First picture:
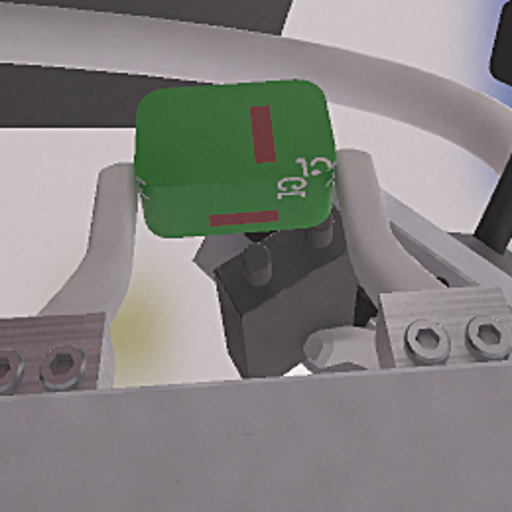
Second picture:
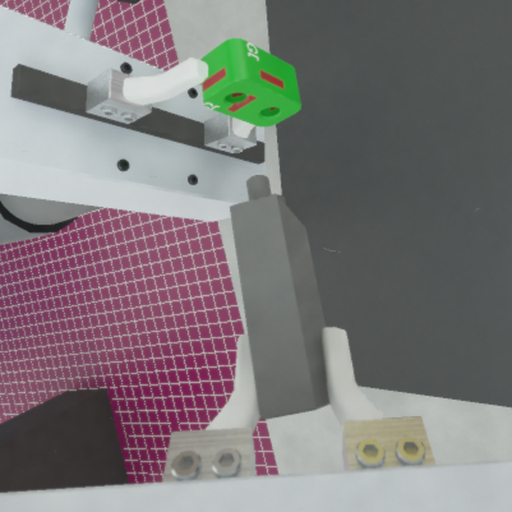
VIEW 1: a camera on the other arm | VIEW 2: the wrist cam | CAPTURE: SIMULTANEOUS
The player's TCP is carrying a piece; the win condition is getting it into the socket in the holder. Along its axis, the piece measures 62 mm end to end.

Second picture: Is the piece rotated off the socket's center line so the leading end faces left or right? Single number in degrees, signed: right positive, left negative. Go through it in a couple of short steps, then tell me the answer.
Leading end at [266, 189]
50 mm back along its center line: [296, 360]
If it were straight, that would be at [291, 361]
The difference has a component of 4.8 px right
At about 3.75 px/mm, that's 4.8 / 3.75 = 1.3 mm
Its rear end leans asin(1.3 / 50) = 1° that way, so its leading end points left
Answer: -1
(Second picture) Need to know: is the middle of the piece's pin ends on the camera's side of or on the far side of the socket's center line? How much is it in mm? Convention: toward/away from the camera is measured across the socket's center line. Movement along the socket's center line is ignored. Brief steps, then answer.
The second picture: leading end at [266, 189], socket at [253, 106]
The first picture: leading end at [288, 236], socket at [235, 184]
Let g be the gap along the axis, d the offset away from the second picture's camera, and s the offset to the right in the second picture
s ≈ 0.0 mm
In the second picture it looks 24.5 mm out along the axis: 0.87 g + 0.49 d = 24.5
In the first picture it looks 11.4 mm across the axis (right is positive): -0.75 d - 0.67 s = 11.4
Solving: g = 36.7 mm, d = -15.2 mm
Answer: 15.2 mm to the camera's side
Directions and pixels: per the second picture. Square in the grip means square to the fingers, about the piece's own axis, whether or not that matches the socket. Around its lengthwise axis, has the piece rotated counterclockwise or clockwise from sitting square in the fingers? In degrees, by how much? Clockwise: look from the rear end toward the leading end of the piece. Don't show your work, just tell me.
14 degrees counterclockwise
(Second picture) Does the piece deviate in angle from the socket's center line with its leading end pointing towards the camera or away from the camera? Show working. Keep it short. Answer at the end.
If it were straight, the piece would be seen about 70° from end-on
It's seen about 67° from end-on
Its rear end leans 70 - 67 = 3° towards the camera, so its leading end points away from the camera
Answer: Away
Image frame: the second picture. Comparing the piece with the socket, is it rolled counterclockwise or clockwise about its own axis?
Clockwise
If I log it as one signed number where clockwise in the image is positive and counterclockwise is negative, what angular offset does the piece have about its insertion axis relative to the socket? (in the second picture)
26°
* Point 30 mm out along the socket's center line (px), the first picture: [240, 266]
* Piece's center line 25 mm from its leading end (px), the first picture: [289, 284]
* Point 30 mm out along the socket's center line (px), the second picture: [265, 185]
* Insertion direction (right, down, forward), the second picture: [-0.16, -0.94, 0.30]
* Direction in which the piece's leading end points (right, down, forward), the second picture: [-0.18, -0.92, 0.36]
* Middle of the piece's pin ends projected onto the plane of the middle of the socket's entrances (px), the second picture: [250, 83]
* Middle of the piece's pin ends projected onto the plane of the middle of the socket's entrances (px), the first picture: [290, 136]
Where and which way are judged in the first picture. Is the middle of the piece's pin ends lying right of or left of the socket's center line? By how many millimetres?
10.7 mm right
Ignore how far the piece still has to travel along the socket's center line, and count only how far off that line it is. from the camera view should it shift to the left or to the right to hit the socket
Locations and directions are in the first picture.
to the left
